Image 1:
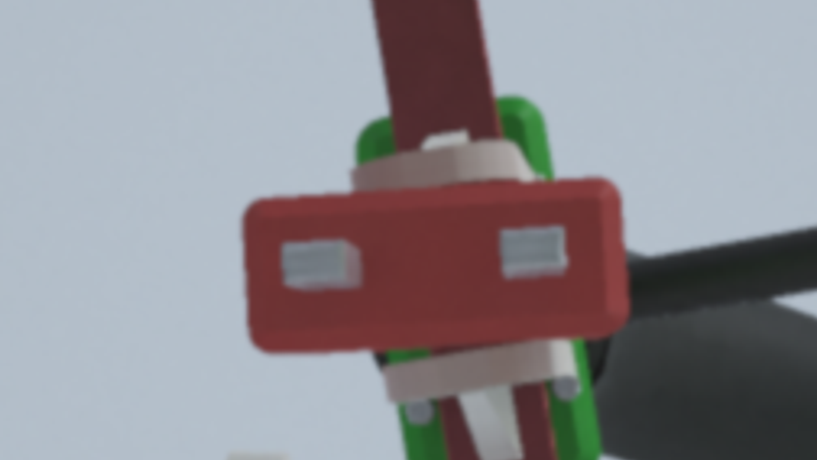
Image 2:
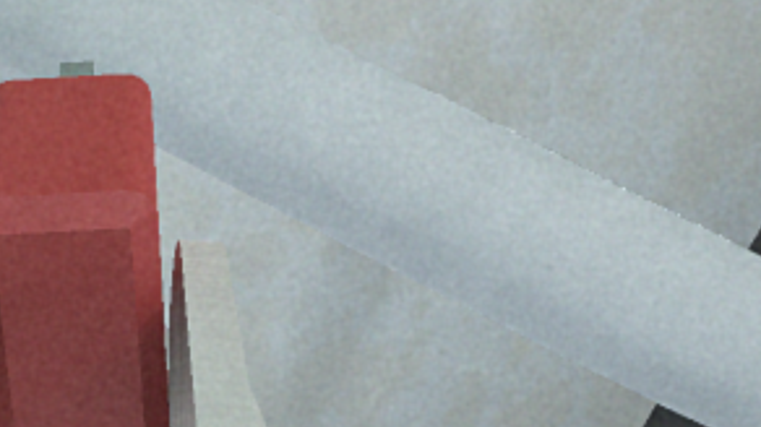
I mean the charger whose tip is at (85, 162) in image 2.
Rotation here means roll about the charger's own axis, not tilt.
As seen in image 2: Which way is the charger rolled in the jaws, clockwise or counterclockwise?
Counterclockwise

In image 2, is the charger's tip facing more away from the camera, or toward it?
Away

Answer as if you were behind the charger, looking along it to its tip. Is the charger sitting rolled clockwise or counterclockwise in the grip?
Counterclockwise

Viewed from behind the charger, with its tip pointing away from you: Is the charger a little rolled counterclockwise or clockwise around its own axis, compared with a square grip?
Counterclockwise

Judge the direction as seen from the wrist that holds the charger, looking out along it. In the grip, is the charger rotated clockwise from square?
No

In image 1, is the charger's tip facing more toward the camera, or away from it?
Toward
